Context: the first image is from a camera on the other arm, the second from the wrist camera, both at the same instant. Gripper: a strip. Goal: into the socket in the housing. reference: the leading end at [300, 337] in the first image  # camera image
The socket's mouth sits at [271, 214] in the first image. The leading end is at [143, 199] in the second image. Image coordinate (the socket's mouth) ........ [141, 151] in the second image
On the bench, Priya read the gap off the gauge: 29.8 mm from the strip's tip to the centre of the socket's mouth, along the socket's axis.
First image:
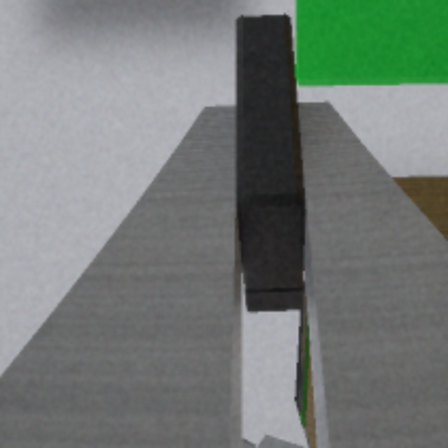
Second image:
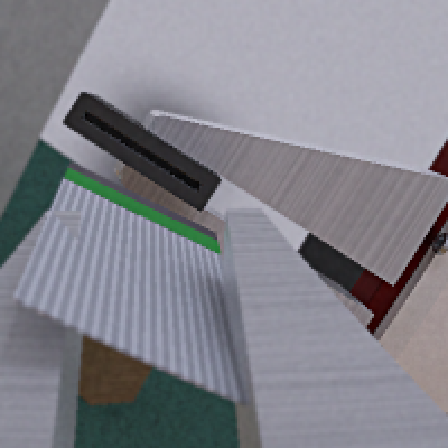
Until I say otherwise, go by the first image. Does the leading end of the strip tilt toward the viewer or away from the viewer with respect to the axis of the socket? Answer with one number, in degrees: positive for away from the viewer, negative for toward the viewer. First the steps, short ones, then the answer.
Leading end at [300, 337]
10 mm back along its center line: [307, 367]
If it were straight, that would be at [299, 361]
The difference has a component of 5.9 px toward the viewer
At about 4.99 px/mm, that's 5.9 / 4.99 = 1.2 mm
Its tail end leans asin(1.2 / 10) = 7° that way, so its leading end points away from the viewer
Final answer: 7
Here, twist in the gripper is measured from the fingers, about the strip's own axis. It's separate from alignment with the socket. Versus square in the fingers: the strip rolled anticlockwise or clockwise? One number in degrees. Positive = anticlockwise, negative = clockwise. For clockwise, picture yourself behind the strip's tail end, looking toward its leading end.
-28
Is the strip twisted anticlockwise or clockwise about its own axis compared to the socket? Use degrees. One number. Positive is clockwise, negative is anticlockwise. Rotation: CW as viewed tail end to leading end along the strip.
-5
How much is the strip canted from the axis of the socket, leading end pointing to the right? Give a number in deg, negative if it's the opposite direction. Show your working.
Leading end at [300, 337]
10 mm back along its center line: [307, 367]
If it were straight, that would be at [299, 361]
The difference has a component of 7.3 px to the right
At about 5.62 px/mm, that's 7.3 / 5.62 = 1.3 mm
Its tail end leans asin(1.3 / 10) = 7° that way, so its leading end points to the left
Final answer: -7
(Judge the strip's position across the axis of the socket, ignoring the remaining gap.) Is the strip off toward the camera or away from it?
toward
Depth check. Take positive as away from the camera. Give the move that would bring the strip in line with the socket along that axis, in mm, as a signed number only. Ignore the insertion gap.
+4.5
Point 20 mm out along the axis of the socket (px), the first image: [273, 286]
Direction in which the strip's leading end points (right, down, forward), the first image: [-0.16, -0.80, -0.58]
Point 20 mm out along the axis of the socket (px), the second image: [135, 156]
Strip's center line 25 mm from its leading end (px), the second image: [141, 254]
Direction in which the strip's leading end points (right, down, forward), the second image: [-0.01, -0.22, 0.98]
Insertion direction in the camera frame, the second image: [0.03, -0.05, 1.00]
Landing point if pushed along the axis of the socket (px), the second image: [150, 183]
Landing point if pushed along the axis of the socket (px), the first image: [302, 240]
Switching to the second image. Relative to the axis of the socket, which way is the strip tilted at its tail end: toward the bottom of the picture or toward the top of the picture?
Down
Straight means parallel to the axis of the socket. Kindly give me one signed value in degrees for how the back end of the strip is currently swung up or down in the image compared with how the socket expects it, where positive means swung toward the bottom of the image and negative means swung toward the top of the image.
+10°
